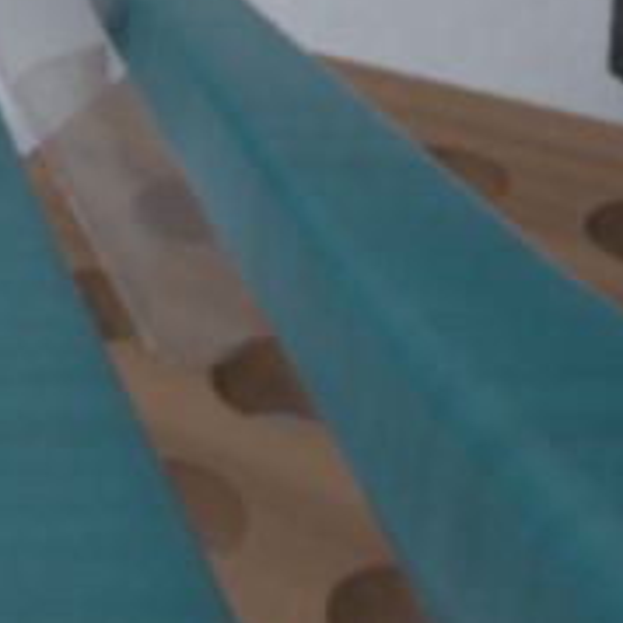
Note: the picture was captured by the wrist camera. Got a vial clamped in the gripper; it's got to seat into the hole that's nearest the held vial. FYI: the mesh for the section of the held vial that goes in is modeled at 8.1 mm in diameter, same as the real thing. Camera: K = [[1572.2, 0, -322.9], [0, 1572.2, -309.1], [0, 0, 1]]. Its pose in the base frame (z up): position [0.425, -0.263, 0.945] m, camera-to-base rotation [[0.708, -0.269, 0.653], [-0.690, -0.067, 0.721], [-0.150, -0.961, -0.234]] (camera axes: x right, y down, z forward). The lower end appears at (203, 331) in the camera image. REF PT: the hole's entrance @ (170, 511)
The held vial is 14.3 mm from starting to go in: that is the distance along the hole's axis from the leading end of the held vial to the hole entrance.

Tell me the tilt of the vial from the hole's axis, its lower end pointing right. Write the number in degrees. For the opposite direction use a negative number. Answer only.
+20
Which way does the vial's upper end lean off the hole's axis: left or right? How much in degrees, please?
20° left
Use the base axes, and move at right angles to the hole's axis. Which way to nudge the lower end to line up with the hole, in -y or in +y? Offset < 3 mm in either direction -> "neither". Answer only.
neither
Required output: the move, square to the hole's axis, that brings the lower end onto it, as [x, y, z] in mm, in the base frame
[-3.2, 2.1, 0.0]
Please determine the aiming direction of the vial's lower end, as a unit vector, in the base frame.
[0.23, -0.26, -0.94]
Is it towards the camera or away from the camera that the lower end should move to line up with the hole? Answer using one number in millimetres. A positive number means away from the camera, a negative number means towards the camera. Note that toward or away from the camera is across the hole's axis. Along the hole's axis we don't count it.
-1.6
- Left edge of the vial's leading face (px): (156, 344)
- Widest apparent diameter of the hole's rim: 154 px
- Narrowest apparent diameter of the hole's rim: 108 px
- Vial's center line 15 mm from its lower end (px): (114, 165)
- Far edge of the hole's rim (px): (166, 458)
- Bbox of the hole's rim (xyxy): [95, 458, 247, 568]
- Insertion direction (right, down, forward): [0.15, 0.96, 0.23]
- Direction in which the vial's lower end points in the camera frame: [0.48, 0.86, 0.18]
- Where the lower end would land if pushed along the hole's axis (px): (217, 497)
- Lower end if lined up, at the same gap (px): (155, 344)
